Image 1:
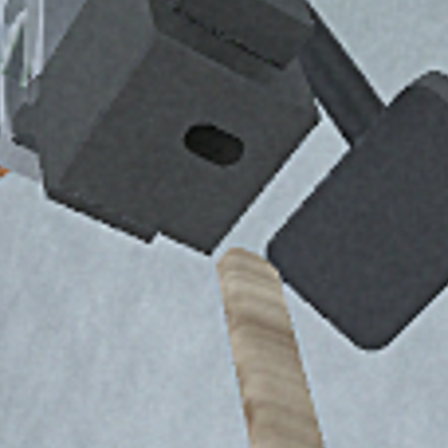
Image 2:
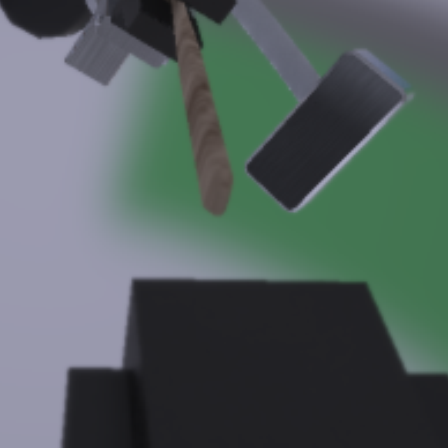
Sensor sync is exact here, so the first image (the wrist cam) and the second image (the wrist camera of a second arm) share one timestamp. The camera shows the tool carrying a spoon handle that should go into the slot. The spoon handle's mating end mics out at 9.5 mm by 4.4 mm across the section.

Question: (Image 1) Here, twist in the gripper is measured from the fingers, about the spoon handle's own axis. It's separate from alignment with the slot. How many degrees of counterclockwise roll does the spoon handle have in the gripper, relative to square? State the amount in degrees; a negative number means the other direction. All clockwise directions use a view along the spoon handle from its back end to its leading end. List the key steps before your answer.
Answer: Across its leading end, its midline runs from (227, 251) to (262, 264)
Square in the fingers, that would run from (225, 257) to (264, 258)
So it's rolled about 21° clockwise
=> -21

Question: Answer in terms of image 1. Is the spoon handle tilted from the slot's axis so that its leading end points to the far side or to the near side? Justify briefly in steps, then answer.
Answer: If it were straight, the spoon handle would be seen about 39° from end-on
It's seen about 31° from end-on
Its back end leans 39 - 31 = 8° to the near side, so its leading end points to the far side
=> Far side

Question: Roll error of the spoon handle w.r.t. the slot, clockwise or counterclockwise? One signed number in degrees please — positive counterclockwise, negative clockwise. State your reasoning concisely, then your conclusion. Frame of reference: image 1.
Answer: Across its leading end, its midline runs from (227, 251) to (262, 264)
Matched to the slot, that would run from (228, 249) to (260, 266)
So it's rolled about 8° counterclockwise
=> 8

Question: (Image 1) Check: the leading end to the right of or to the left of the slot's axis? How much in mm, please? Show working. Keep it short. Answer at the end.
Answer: Leading end at (244, 258), slot at (214, 145)
Gap along the axis ≈ 30.0 mm
Pushed straight in, it lands at (212, 145)
Its miss has a component of 1.9 px left
Scale that way ≈ 6.24 px/mm
Offset = 1.9 / 6.24 = 0.3 mm
=> Left, 0.3 mm

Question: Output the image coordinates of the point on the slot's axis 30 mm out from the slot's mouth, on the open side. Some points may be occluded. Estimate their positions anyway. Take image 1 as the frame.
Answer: (246, 257)

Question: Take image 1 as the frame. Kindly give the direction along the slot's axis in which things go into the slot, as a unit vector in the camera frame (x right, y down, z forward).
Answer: [-0.07, -0.67, 0.74]

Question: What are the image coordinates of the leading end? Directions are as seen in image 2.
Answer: (220, 203)

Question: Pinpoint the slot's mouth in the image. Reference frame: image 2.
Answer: (258, 338)

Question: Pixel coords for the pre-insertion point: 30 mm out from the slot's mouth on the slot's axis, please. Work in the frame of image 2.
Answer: (221, 202)

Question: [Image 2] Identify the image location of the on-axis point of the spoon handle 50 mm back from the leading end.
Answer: (194, 85)

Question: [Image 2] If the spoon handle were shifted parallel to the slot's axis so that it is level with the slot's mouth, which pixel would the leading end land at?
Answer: (256, 339)
